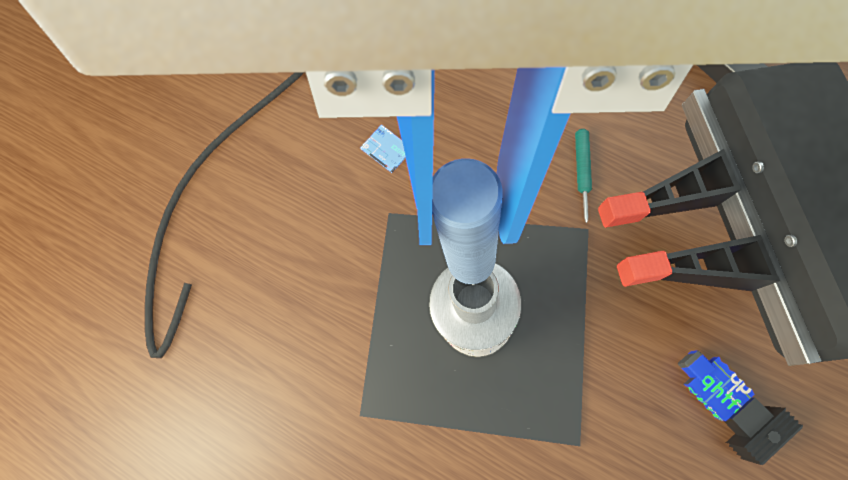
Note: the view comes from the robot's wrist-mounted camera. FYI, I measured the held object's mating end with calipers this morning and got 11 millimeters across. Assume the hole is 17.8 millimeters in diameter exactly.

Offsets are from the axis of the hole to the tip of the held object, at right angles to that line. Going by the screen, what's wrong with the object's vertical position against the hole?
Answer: It's high
